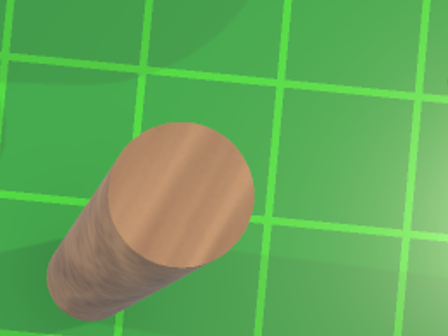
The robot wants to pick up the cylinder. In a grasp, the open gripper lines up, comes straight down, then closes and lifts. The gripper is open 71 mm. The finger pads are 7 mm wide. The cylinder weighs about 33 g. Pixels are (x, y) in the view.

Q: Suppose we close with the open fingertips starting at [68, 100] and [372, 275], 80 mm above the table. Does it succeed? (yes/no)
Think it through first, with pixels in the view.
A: Way in: clear.
The fingers overlap it by 27 mm from their tips.
They only catch its edge, so the first finger pushes it aside.
Answer: no
